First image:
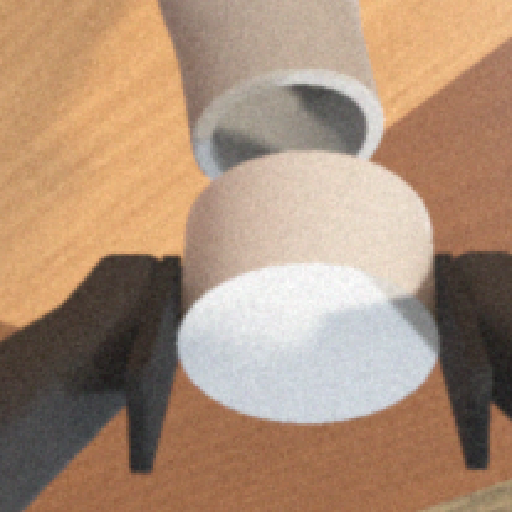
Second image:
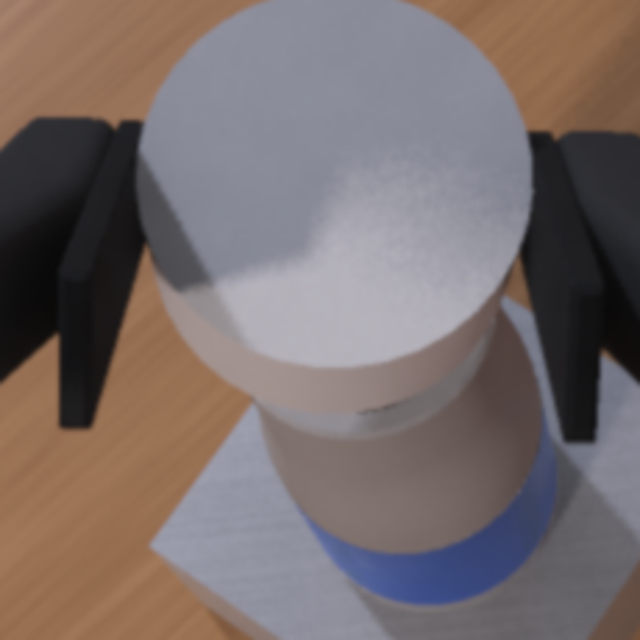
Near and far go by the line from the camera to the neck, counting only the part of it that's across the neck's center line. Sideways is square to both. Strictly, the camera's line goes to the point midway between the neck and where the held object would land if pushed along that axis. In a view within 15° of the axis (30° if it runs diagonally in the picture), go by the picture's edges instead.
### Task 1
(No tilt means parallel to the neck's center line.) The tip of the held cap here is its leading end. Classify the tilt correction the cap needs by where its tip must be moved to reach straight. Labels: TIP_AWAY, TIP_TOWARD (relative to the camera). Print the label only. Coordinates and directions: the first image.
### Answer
TIP_TOWARD
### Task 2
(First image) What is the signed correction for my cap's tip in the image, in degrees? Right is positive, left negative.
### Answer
-8°
